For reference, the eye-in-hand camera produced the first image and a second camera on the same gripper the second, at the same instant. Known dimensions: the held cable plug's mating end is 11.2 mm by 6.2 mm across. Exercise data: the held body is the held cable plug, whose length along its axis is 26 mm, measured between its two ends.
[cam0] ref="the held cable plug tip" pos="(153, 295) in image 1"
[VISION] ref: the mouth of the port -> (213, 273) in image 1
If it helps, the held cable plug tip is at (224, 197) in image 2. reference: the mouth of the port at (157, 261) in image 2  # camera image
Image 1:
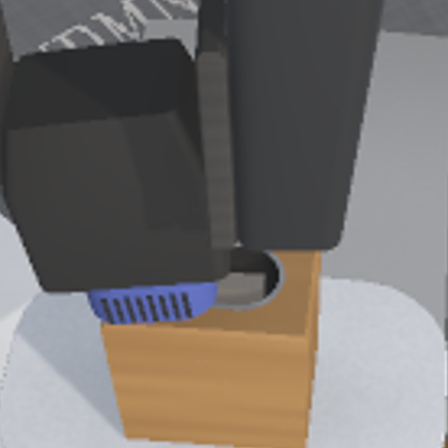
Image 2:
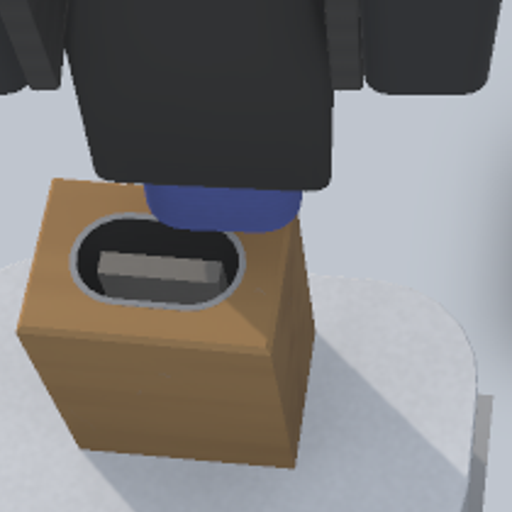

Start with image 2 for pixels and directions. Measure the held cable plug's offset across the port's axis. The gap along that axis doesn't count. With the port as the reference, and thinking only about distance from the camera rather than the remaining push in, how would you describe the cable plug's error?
Further from the camera than the target
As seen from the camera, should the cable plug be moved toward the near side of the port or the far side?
near
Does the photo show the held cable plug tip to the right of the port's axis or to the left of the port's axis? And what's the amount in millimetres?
right, 5.9 mm
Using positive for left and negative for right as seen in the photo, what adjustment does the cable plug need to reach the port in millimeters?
+5.9 mm
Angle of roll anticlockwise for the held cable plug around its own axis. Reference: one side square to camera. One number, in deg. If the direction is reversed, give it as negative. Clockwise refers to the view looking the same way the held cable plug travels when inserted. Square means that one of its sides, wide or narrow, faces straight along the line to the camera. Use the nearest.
-7.8
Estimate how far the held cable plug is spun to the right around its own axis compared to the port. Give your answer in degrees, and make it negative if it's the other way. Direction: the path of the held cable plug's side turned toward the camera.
+5.8
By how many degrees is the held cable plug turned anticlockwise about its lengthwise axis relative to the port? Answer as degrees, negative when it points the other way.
+5.8
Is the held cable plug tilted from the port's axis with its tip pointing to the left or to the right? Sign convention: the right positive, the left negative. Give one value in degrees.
-4.4
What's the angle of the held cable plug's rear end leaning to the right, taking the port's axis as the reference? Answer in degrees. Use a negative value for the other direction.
+4.4
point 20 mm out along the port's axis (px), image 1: (200, 112)
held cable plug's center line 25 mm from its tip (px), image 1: (94, 87)
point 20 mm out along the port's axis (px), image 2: (93, 64)
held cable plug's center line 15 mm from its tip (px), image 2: (208, 44)
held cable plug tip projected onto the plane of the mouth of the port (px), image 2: (228, 214)
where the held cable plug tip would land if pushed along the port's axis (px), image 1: (156, 309)
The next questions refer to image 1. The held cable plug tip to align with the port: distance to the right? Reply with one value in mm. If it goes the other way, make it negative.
+5.4
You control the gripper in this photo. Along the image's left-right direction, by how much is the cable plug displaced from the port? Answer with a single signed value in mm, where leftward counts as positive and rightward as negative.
+5.4 mm
